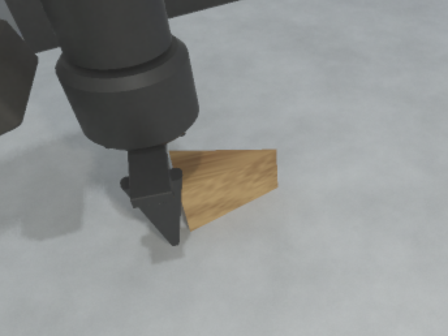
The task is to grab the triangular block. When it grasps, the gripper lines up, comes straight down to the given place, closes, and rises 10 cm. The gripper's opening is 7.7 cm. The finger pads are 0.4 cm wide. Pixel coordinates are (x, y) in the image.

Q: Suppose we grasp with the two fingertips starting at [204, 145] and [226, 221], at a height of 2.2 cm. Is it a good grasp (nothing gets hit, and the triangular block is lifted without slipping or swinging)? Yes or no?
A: Yes
